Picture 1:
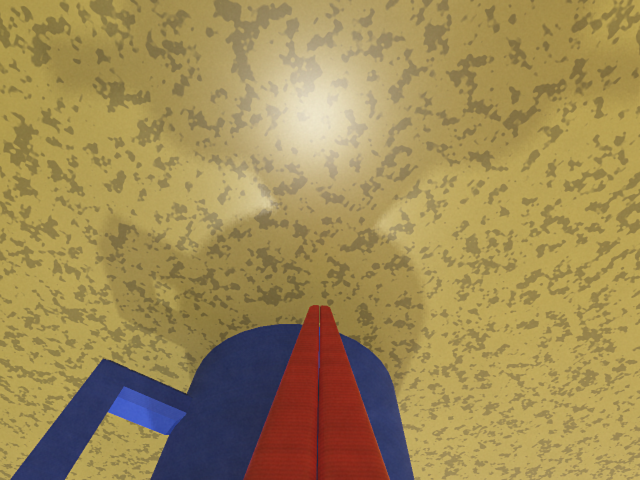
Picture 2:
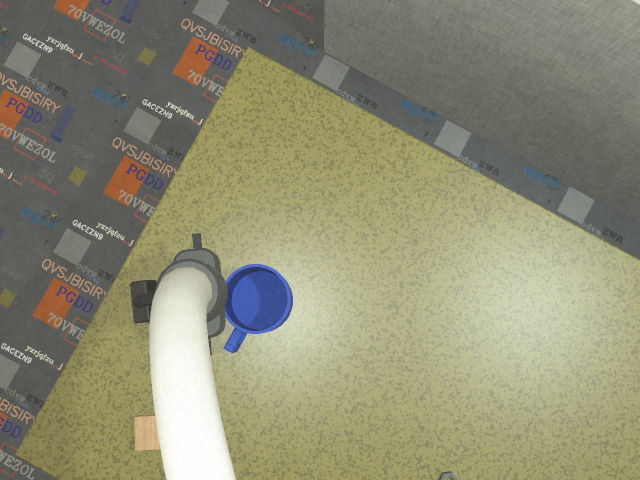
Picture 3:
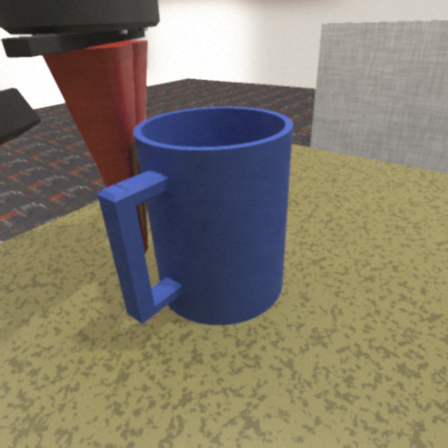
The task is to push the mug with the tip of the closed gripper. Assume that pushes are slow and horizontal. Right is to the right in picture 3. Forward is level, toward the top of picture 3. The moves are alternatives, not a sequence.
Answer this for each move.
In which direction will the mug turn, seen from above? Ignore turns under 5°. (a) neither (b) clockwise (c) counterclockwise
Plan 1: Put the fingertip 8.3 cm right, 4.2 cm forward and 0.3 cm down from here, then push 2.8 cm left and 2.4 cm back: c
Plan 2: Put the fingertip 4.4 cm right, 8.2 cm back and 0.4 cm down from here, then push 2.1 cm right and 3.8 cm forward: c
